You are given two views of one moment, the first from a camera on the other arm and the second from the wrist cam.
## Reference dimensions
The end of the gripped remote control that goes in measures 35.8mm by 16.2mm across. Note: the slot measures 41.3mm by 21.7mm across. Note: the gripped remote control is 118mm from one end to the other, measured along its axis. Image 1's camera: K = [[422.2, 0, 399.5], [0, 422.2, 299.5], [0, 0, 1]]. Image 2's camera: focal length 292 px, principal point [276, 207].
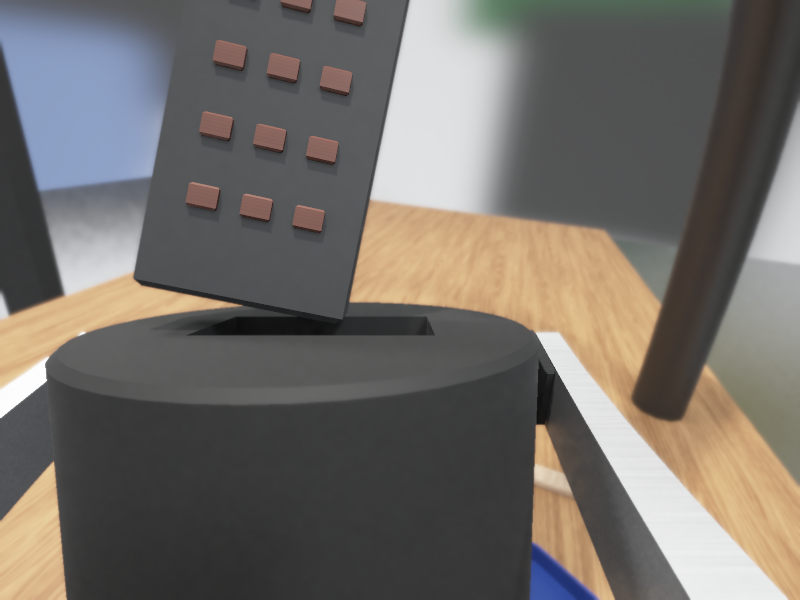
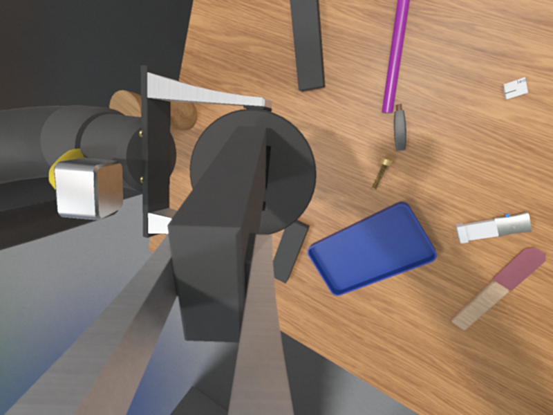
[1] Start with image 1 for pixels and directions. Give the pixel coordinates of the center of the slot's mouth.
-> [322, 324]
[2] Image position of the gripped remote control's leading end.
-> [251, 303]
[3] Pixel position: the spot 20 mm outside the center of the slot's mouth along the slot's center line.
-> [320, 218]
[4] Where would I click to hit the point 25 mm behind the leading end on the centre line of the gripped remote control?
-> [276, 174]
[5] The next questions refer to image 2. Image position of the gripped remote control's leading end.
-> [252, 156]
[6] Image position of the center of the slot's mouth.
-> [251, 177]
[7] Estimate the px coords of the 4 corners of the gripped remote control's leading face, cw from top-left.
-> [240, 127], [264, 128], [263, 182], [241, 182]
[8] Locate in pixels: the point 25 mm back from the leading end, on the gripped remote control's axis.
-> [248, 169]
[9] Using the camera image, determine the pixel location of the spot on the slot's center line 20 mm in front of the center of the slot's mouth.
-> [245, 182]
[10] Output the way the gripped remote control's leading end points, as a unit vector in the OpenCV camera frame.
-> [0.02, -0.44, 0.90]
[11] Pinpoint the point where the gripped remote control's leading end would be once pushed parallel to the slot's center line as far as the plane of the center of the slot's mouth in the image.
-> [253, 155]
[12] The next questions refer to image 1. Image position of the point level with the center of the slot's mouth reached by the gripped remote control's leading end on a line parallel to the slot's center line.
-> [252, 324]
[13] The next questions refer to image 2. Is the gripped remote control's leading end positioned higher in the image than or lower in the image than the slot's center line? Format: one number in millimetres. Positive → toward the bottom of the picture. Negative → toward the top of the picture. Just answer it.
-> -13
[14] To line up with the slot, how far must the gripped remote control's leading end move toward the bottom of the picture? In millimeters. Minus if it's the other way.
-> 13
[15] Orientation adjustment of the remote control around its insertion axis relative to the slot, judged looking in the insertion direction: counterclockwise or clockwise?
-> clockwise
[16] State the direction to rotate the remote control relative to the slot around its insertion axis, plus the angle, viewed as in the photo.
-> clockwise, 3.7°
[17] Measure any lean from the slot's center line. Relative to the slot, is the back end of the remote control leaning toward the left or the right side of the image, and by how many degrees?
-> Toward the right side, 3.3 degrees
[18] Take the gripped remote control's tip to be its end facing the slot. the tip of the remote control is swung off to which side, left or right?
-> left
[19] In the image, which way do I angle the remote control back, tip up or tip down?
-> Tip down
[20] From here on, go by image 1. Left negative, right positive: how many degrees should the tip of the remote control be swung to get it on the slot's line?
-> 12.3°
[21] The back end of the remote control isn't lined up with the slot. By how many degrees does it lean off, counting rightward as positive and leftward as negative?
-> +12.3°
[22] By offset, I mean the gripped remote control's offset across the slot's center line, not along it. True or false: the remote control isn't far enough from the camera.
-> False
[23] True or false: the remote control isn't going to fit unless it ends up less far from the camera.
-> True
